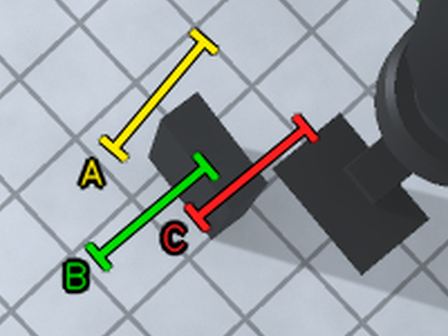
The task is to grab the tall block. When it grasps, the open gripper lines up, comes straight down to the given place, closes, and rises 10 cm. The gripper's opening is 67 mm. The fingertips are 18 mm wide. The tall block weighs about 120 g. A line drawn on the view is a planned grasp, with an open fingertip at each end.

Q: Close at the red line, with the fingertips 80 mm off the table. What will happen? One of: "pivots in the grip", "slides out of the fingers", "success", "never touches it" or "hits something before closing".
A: success
